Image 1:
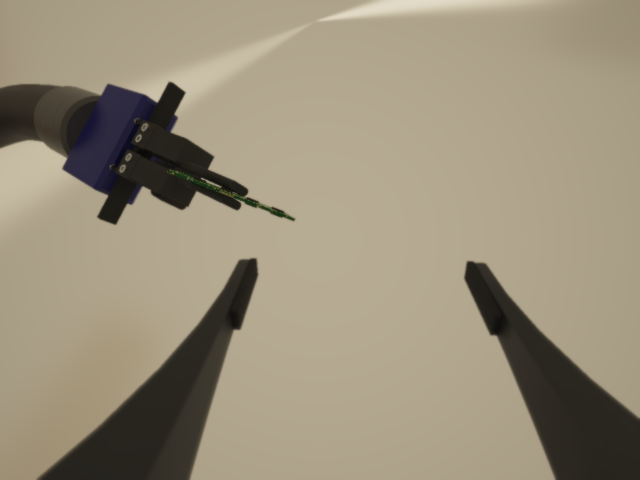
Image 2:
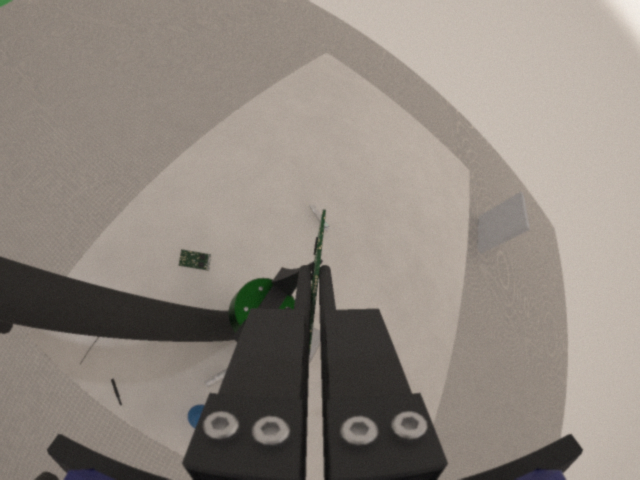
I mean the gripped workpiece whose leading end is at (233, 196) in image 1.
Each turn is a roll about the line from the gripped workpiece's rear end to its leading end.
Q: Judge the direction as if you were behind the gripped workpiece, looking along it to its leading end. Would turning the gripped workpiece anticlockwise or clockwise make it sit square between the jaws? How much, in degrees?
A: Anticlockwise, 6°

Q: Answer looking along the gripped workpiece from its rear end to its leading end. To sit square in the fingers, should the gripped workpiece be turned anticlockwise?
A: Yes

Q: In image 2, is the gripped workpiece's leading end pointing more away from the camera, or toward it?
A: Away
